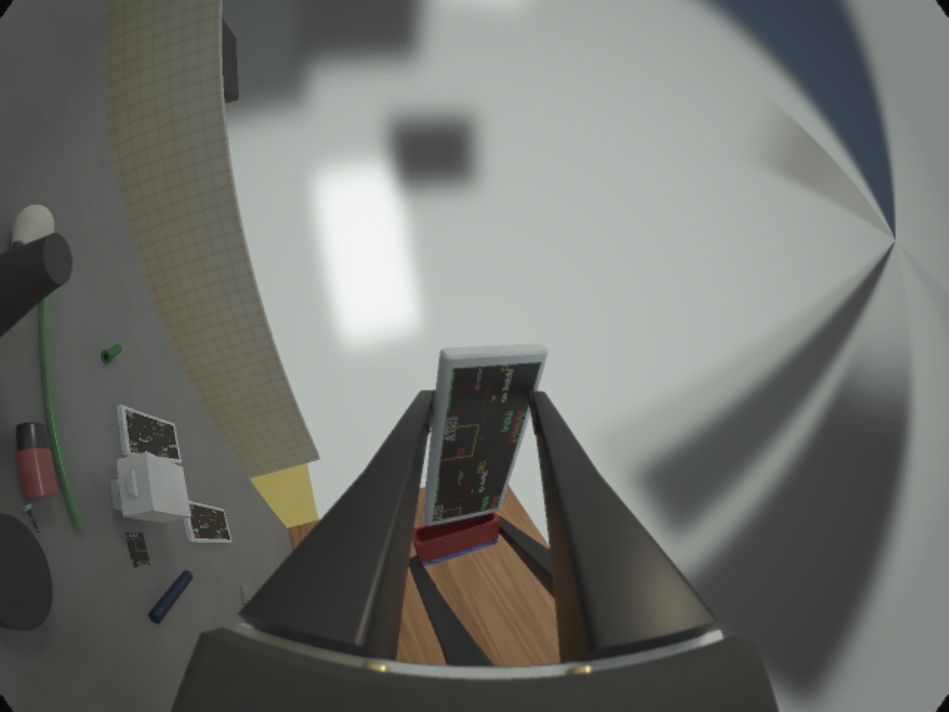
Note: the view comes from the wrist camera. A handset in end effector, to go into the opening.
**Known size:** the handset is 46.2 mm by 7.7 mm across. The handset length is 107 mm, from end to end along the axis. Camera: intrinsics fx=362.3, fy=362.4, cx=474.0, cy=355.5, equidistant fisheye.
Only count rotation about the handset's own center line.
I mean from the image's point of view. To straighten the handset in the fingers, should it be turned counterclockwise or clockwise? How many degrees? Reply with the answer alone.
clockwise, 22.6 deg
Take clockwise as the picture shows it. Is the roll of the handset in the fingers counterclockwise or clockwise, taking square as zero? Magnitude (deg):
counterclockwise, 22.6 deg
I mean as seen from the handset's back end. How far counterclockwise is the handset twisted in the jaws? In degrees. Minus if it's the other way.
22.6
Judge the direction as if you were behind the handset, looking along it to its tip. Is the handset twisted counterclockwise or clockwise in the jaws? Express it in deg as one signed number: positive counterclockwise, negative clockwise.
22.6
